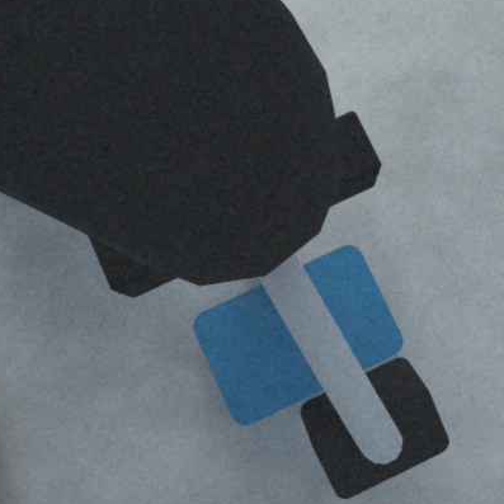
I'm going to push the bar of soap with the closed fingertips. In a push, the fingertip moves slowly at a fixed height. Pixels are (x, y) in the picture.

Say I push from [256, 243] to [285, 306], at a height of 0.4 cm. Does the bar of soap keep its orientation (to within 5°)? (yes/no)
yes
